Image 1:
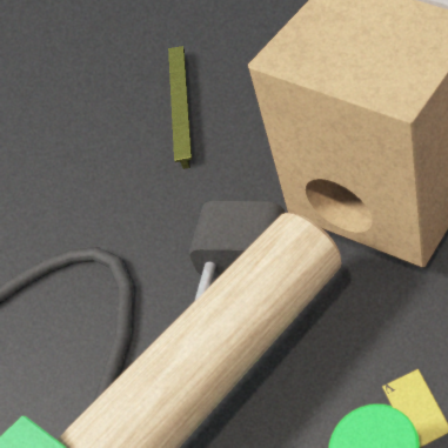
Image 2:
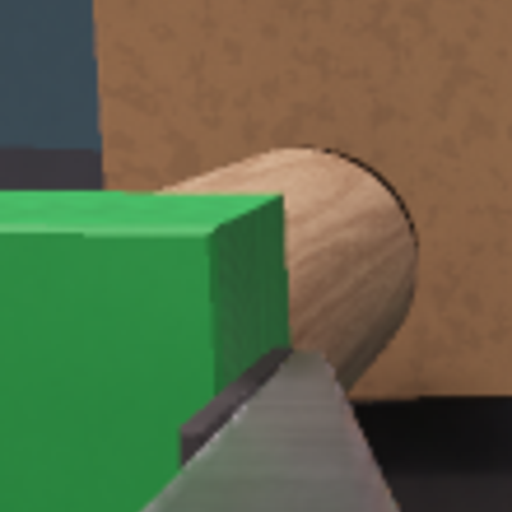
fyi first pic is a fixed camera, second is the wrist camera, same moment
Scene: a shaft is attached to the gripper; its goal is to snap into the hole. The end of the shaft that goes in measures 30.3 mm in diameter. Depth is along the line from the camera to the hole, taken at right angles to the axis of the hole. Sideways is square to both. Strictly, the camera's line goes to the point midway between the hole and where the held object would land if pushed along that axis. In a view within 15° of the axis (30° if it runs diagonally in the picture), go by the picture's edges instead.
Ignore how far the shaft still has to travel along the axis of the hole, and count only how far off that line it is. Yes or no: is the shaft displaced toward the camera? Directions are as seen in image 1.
Yes
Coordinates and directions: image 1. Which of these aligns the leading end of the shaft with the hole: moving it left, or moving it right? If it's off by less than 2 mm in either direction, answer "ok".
ok
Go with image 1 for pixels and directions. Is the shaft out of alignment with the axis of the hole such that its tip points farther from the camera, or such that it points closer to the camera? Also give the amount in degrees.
4 deg closer
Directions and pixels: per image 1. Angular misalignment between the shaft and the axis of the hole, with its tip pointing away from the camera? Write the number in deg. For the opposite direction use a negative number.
-4
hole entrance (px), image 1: (338, 206)
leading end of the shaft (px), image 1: (313, 239)
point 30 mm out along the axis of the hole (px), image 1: (297, 262)
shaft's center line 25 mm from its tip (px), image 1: (269, 285)
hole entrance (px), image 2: (310, 255)
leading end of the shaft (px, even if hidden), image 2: (305, 263)
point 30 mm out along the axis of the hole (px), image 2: (299, 285)
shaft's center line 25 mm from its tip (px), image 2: (265, 291)
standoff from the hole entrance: 19 mm
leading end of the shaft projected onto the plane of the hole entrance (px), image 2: (311, 246)
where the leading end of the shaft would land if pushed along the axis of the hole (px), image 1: (338, 204)
